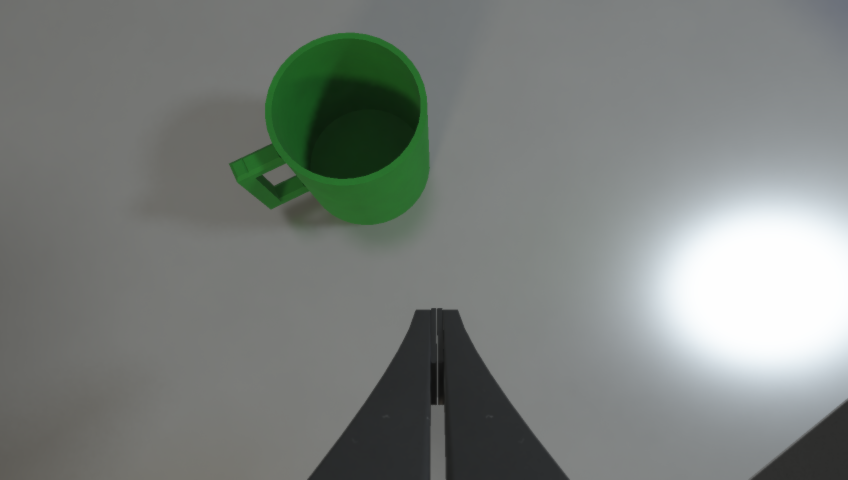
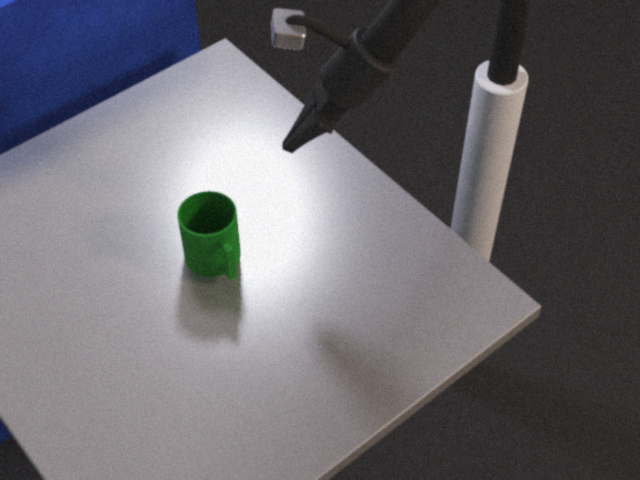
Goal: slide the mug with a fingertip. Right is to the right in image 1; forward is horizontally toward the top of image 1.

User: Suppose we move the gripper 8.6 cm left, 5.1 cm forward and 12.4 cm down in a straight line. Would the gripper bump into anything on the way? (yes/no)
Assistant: no
